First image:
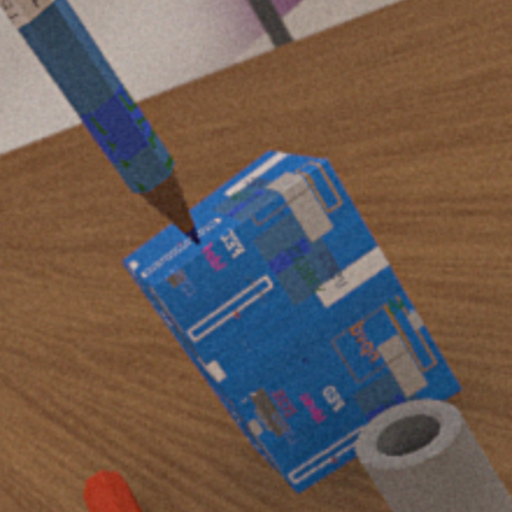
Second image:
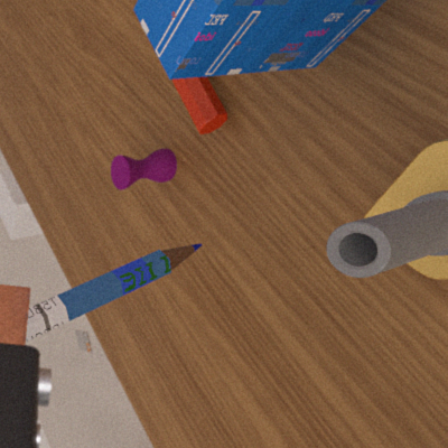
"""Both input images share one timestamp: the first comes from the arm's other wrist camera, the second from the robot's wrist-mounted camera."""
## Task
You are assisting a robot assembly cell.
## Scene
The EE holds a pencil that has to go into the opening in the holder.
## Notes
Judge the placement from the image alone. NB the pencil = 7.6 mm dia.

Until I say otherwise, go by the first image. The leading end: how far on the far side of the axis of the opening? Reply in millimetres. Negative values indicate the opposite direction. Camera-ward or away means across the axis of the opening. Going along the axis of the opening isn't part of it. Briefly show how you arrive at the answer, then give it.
The first image: leading end at (199,243), opening at (404,431)
The second image: leading end at (200,244), opening at (355,250)
Let g be the gap along the axis, d the offset away from the first image's camera, and s the offset to the right in the first image
s ≈ -10.3 mm
In the first image it looks 39.9 mm out along the axis: 0.81 g + 0.59 d + 0.03 s = 39.9
In the second image it looks -13.9 mm across the axis (down is positive): -0.99 d + 0.12 s = -13.9
Solving: g = 40.3 mm, d = 12.8 mm
Answer: 12.8

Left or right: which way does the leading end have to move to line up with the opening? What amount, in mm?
10.3 mm right

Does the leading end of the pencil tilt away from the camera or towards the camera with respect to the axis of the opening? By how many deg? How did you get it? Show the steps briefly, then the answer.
If it were straight, the pencil would be seen about 71° from end-on
It's seen about 63° from end-on
Its back end leans 71 - 63 = 8° towards the camera, so its leading end points away from the camera
Answer: 8 deg away

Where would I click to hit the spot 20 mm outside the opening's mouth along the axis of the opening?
(344,336)

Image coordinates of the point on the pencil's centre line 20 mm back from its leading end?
(132,146)

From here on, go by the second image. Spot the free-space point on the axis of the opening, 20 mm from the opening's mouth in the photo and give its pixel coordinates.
(304,266)

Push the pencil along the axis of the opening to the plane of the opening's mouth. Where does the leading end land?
(305,217)

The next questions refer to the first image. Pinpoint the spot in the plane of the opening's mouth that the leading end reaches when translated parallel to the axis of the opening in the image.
(319,423)

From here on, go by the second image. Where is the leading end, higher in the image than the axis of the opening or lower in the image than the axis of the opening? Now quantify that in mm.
13.1 mm higher

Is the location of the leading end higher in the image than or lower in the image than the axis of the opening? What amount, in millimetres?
13.1 mm higher
